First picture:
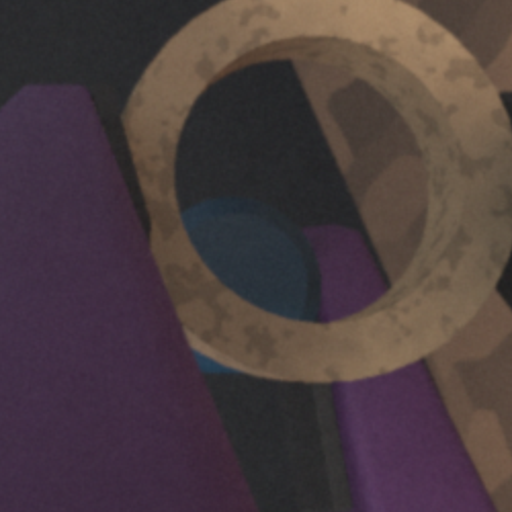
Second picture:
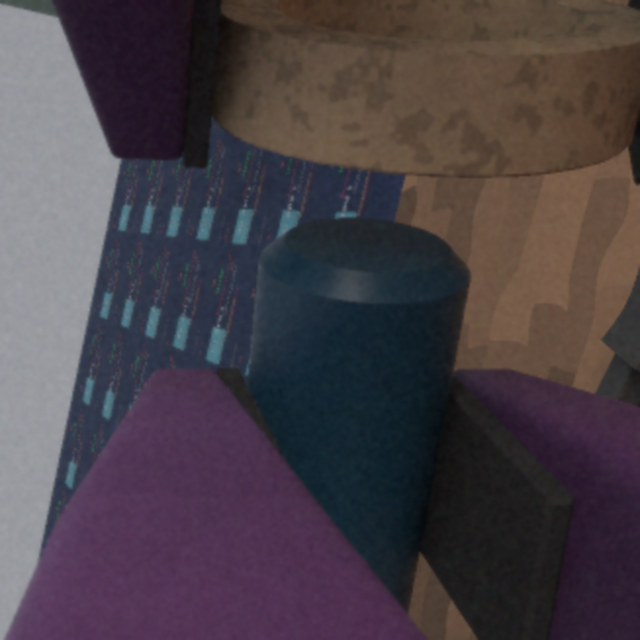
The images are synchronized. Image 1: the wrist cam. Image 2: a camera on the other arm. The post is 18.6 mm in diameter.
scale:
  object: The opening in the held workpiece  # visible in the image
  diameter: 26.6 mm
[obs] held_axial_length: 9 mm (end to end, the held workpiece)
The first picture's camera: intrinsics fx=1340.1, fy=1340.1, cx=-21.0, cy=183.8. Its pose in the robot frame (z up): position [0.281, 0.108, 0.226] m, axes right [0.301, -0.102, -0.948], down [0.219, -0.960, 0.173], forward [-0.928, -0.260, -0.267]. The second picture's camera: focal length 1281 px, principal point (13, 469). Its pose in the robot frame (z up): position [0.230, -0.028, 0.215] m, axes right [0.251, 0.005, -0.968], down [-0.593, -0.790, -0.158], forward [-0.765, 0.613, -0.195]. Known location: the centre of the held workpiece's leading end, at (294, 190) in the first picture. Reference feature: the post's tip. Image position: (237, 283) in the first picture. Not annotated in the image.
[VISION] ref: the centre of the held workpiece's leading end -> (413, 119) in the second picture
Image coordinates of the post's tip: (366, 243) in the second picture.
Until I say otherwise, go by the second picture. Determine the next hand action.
Shift the held workpiece 9.1 mm to the near side. Then slide it straight on.
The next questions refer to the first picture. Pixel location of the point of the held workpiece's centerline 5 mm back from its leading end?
(306, 183)
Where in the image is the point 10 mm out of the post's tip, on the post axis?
(258, 276)
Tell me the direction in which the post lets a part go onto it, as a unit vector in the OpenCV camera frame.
[-0.01, 0.13, 0.99]
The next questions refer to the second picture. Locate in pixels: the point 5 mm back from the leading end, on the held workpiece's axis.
(421, 63)
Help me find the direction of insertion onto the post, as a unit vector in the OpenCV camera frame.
[0.00, 0.87, 0.49]
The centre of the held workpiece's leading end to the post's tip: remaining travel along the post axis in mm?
9.0 mm
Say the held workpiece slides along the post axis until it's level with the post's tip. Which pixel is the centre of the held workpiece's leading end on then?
(398, 215)
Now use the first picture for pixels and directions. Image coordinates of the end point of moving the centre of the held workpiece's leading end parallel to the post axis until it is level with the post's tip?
(273, 201)
